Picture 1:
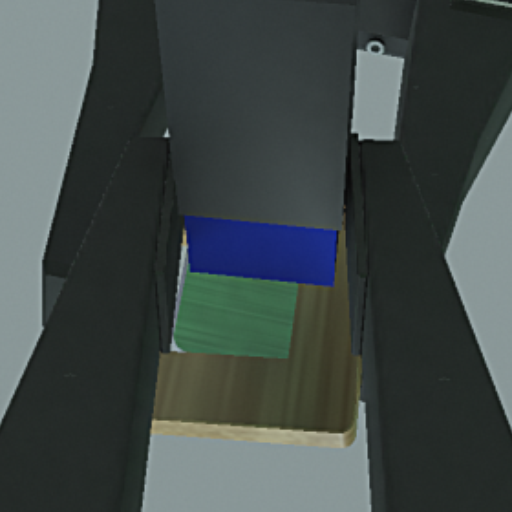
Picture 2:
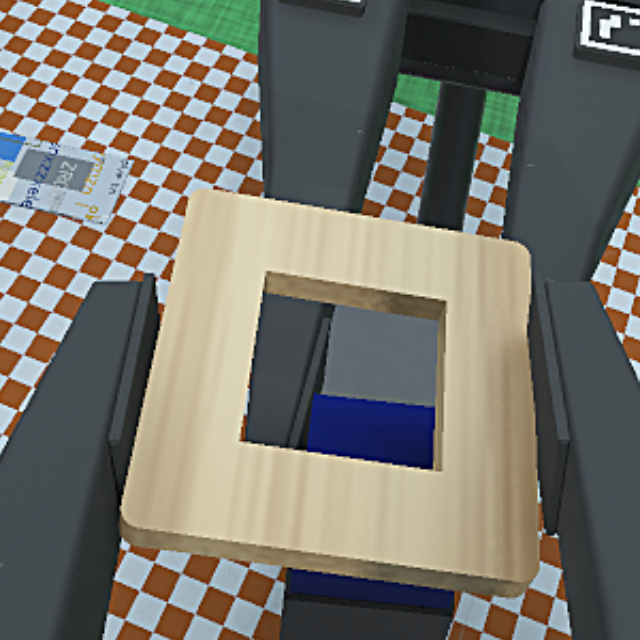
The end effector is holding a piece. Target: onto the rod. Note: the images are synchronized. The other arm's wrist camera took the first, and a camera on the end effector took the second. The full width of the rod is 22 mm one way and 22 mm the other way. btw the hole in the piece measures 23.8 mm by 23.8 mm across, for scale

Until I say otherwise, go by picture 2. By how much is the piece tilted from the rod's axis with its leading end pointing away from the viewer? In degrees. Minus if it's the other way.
-1
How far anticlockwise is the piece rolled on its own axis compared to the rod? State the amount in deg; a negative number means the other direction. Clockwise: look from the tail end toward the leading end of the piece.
1
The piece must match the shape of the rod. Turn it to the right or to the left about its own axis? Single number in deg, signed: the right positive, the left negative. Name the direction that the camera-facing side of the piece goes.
-1
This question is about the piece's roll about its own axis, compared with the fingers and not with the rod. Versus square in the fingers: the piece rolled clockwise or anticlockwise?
clockwise
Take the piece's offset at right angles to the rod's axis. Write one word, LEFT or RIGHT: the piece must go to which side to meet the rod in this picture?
RIGHT
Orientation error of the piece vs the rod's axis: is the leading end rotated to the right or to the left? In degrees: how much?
left, 6 degrees
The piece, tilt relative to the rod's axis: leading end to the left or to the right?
left
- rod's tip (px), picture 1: x=270, y=219
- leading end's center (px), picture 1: x=228, y=290
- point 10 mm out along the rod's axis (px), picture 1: x=271, y=256
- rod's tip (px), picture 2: x=385, y=475
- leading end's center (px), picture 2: x=342, y=386
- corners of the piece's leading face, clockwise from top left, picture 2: x=188, y=207, x=520, y=264, x=528, y=602, x=114, y=544
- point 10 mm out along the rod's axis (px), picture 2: x=392, y=438
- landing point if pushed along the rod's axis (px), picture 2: x=331, y=463
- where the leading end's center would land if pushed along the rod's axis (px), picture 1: x=224, y=218
